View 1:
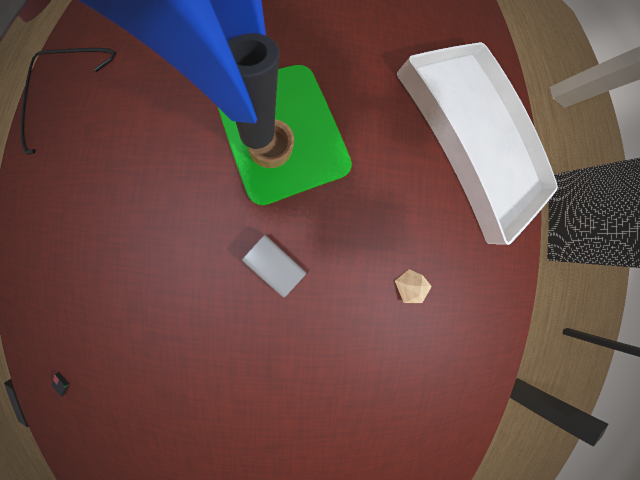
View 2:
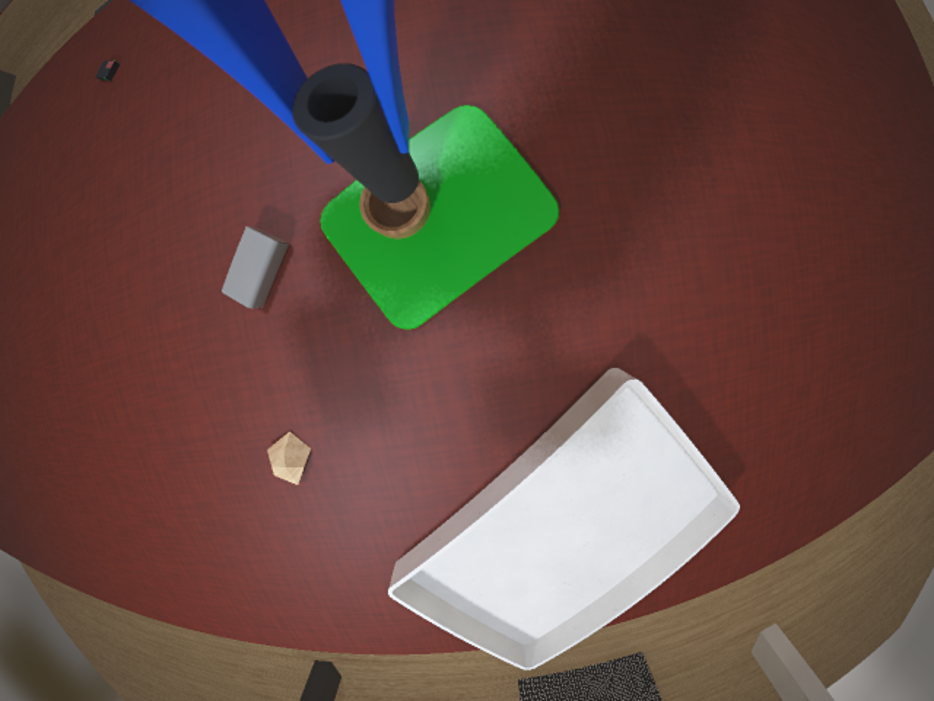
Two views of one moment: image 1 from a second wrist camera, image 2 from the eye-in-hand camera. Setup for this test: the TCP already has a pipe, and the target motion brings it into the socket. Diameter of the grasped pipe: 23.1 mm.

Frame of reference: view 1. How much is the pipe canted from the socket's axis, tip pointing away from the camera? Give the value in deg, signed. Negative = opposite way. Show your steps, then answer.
If it were straight, the pipe would be seen about 23° from end-on
It's seen about 23° from end-on
Its tail end leans 23 - 23 = 0°
So: 0
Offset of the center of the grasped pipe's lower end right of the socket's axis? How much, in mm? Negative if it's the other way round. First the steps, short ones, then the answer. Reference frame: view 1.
Tip at (256, 132), socket at (270, 139)
Gap along the axis ≈ 3.4 mm
Pushed straight in, it lands at (257, 134)
Its miss has a component of 13.3 px left
Scale that way ≈ 1.49 px/mm
Offset = 13.3 / 1.49 = 8.9 mm
So: -8.9
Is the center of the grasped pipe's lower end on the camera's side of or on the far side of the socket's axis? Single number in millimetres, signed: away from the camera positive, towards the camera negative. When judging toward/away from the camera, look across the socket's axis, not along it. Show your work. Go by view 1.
View 1: tip at (256, 132), socket at (270, 139)
View 2: tip at (393, 178), socket at (392, 201)
Let g be the gap along the axis, d the offset away from view 1's camera, and s the offset to the right in view 1
s ≈ -8.9 mm
In view 1 it looks 5.0 mm out along the axis: 0.36 g + 0.93 d + 0.06 s = 5.0
In view 2 it looks 7.3 mm out along the axis: 0.29 g - 0.35 d - 0.89 s = 7.3
Solving: g = 3.4 mm, d = 4.6 mm
So: +4.6
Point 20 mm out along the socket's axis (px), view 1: (270, 128)
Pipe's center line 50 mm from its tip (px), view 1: (252, 95)
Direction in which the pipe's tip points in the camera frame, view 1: [-0.18, -0.01, 0.98]
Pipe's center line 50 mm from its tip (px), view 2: (365, 141)
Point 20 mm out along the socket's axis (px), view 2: (383, 191)
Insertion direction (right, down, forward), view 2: [0.01, -0.17, 0.99]
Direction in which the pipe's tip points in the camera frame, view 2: [0.01, -0.17, 0.99]
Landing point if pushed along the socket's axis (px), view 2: (395, 180)
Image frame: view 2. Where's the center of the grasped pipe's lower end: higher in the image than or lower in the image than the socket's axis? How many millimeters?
Higher, 10.0 mm
